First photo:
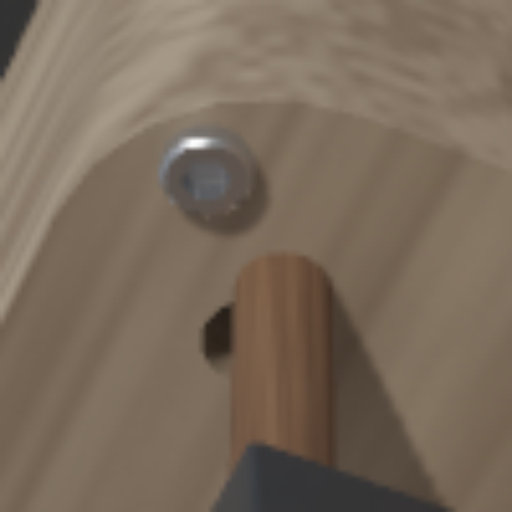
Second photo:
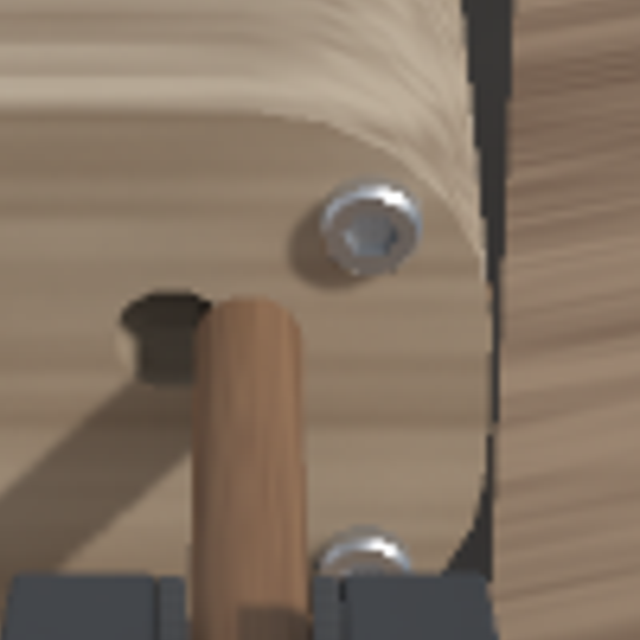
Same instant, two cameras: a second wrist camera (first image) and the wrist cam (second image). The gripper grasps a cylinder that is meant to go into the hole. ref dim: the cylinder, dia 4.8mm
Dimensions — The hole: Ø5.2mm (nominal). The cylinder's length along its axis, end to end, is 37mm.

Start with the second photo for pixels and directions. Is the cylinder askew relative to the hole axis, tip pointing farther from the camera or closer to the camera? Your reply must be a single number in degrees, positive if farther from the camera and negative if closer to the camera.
0
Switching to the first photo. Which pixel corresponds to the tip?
(283, 292)
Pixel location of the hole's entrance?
(254, 341)
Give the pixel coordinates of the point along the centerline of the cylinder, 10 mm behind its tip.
(282, 421)
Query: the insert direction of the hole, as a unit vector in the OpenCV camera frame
[0.02, -0.53, 0.85]
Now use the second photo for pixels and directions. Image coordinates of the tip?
(248, 342)
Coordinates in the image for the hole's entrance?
(171, 339)
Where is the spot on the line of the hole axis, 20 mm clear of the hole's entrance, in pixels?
(163, 613)
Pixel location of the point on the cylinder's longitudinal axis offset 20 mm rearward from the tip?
(248, 615)
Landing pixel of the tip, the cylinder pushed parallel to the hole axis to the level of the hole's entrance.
(248, 340)
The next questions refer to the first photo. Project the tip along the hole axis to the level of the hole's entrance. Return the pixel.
(283, 290)
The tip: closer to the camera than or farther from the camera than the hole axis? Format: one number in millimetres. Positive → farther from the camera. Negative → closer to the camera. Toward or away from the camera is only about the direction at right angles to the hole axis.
-3.1
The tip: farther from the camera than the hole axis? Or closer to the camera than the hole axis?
Closer
